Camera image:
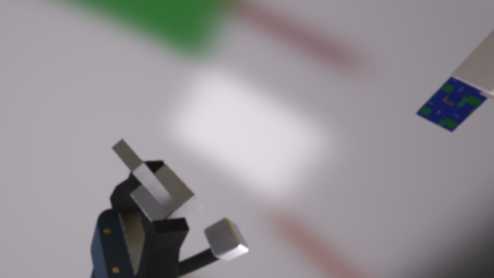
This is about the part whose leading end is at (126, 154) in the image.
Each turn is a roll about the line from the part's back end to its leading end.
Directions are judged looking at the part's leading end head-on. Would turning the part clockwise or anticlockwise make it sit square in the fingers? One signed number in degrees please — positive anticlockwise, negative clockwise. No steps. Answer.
-18
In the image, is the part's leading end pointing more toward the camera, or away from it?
toward
